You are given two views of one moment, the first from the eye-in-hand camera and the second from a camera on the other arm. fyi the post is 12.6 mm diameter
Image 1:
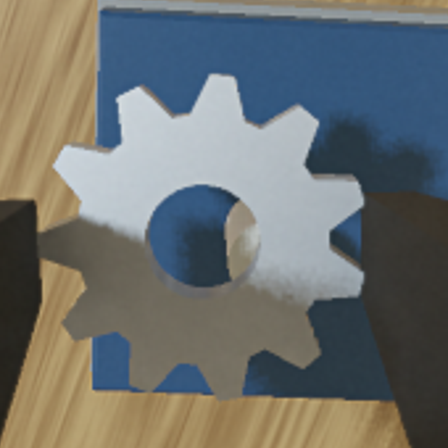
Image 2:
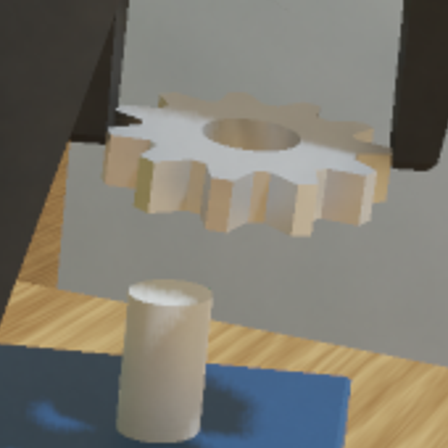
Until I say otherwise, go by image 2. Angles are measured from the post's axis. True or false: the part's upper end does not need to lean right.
true
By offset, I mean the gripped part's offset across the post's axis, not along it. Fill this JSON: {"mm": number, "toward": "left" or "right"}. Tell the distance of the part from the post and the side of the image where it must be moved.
{"mm": 9, "toward": "left"}
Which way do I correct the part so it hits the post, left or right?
left
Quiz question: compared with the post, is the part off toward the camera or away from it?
Toward it
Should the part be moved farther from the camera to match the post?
Yes
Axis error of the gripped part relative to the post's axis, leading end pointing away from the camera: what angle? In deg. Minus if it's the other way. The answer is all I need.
5.1
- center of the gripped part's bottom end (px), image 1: (204, 233)
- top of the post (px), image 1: (270, 262)
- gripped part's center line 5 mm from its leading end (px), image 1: (203, 239)
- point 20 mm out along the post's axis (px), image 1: (278, 302)
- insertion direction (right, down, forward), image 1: [-0.03, -0.27, 0.96]
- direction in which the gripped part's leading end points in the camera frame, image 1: [0.00, -0.18, 0.98]
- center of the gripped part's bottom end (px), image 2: (245, 183)
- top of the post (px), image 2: (170, 292)
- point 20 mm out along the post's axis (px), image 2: (183, 163)
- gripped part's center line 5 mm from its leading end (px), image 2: (249, 150)
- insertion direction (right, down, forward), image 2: [-0.11, 0.99, 0.08]
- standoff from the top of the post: 20 mm
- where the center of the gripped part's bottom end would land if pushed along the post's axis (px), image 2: (231, 317)
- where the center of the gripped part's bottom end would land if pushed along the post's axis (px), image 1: (203, 200)
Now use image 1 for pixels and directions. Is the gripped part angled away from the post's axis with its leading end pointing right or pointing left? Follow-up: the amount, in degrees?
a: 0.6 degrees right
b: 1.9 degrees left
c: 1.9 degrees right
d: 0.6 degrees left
c
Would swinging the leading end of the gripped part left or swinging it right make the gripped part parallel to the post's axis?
left
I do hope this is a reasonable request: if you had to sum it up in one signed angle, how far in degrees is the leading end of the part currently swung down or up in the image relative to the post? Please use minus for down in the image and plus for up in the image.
-5.0°
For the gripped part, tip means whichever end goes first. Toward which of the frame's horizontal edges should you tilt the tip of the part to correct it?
Toward the top edge
